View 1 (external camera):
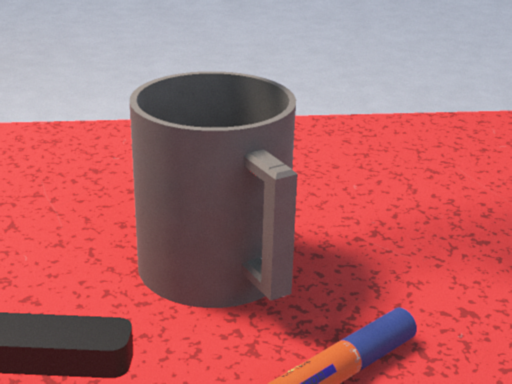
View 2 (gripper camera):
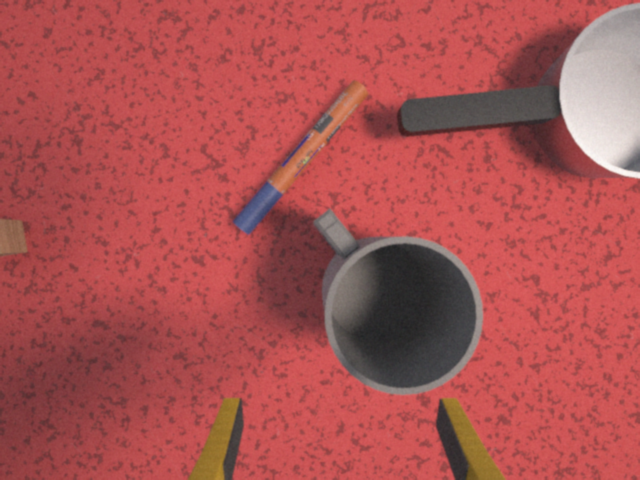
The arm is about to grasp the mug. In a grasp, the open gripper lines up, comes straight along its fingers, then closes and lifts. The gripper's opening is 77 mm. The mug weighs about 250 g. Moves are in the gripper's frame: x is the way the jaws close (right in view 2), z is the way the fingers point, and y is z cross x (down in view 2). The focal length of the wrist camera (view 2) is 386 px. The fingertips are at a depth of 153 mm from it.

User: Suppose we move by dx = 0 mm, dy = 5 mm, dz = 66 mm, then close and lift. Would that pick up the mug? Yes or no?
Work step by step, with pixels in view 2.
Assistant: Open fingertips: [265, 328] and [402, 329]
Their height above the table: 86 mm
Way in: clear.
The fingers overlap it by 16 mm from their tips.
Width at the pads: 10 mm
Once gripped, the pads press on it about 10° from head-on.
Weight: about 250 g
Center of mass: [379, 291]
The pads can hold that.
Answer: Yes

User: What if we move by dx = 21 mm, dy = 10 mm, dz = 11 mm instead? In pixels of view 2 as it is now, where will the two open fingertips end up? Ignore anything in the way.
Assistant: [298, 411] and [476, 411]

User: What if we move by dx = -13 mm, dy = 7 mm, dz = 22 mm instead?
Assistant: [225, 386] and [393, 387]

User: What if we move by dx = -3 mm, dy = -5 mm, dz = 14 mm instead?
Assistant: [240, 377] and [421, 377]

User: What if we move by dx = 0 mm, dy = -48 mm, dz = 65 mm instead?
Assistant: [260, 241] and [410, 241]

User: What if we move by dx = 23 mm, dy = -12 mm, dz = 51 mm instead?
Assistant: [305, 317] and [455, 317]

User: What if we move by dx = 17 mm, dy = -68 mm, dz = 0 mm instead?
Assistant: [283, 252] and [512, 253]

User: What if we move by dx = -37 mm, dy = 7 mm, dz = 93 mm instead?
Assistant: [210, 306] and [333, 307]
